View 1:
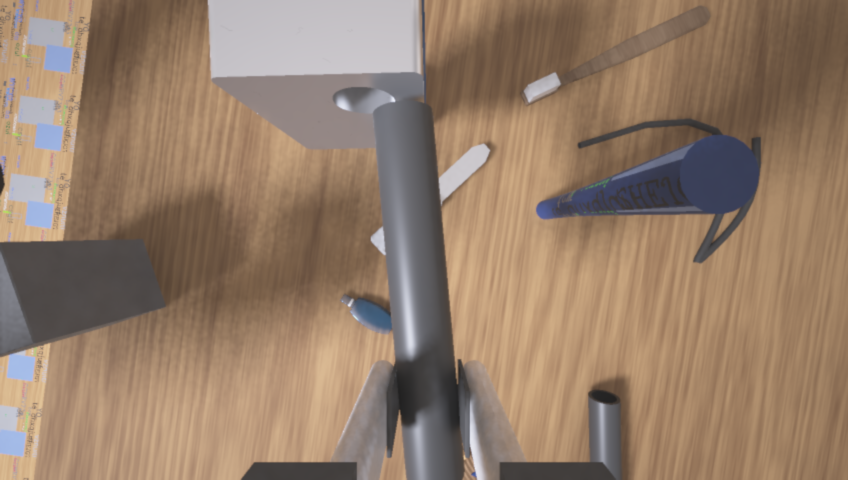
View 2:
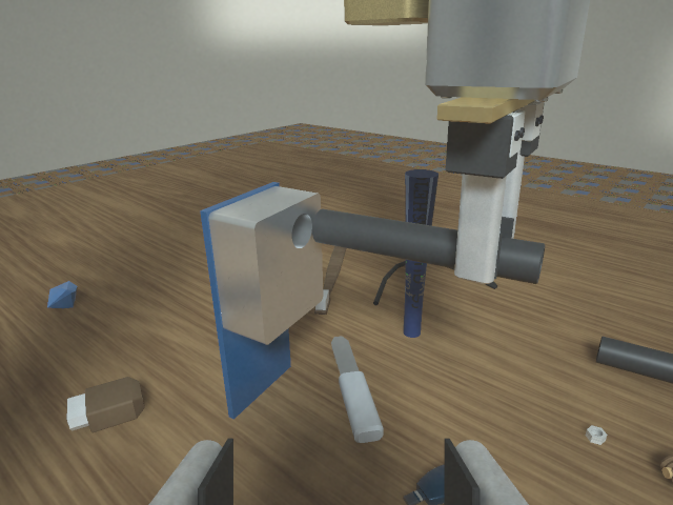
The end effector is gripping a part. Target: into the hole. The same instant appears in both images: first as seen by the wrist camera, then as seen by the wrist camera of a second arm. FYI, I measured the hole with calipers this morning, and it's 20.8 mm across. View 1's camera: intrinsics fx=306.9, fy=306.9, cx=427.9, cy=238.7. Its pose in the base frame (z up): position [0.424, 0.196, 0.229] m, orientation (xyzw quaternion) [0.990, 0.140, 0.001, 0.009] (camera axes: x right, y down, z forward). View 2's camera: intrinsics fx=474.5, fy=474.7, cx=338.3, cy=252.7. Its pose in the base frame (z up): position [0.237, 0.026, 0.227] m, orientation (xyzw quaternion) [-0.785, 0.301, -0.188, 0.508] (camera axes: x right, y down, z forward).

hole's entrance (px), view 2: x=302, y=231
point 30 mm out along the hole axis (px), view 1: x=366, y=189

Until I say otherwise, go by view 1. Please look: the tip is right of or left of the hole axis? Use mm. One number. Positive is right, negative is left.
12.9

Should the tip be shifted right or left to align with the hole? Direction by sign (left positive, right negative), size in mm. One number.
12.9
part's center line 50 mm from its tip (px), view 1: x=416, y=259
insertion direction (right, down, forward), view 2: [-0.86, -0.20, 0.47]
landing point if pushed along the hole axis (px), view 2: x=314, y=224
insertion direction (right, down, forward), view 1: [-0.03, -1.00, -0.02]
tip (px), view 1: x=402, y=113

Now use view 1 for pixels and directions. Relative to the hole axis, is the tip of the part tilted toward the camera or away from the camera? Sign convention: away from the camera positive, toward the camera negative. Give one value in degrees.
1
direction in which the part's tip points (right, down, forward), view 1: [-0.09, -1.00, -0.01]
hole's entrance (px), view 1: x=364, y=101
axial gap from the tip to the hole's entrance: 4.4 mm
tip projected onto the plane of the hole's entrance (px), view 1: x=402, y=100
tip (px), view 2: x=320, y=225

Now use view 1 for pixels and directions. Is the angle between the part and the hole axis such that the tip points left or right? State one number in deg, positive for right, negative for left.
-4

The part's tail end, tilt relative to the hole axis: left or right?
right
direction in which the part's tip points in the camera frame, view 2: [-0.89, -0.18, 0.42]

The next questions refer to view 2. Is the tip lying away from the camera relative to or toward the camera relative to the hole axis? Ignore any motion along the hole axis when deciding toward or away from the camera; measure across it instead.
away

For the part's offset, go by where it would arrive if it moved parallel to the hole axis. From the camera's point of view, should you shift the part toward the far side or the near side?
The near side
